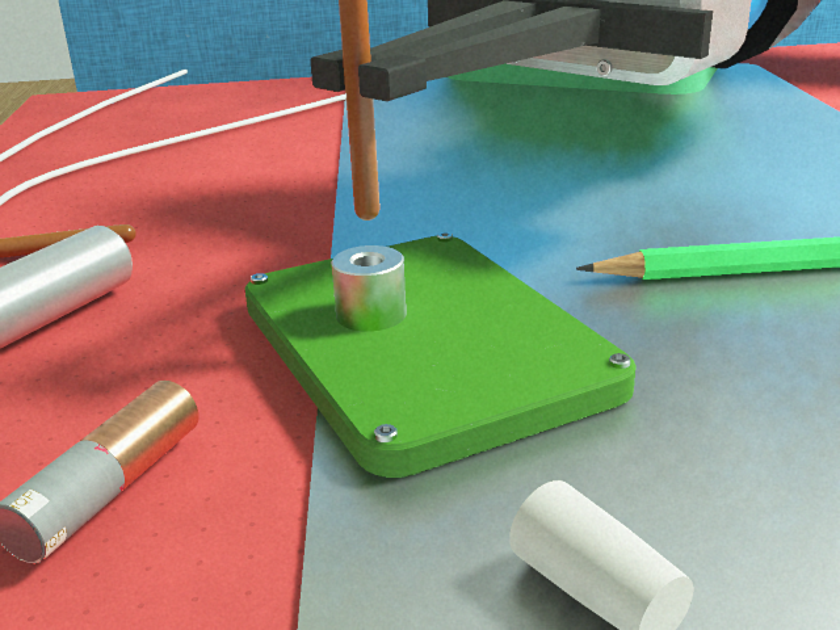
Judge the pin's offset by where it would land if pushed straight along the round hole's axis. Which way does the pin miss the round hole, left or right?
right
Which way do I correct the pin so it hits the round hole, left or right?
left
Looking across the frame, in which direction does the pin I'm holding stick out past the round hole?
To the right.
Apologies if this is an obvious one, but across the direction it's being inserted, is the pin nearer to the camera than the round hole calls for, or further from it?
further
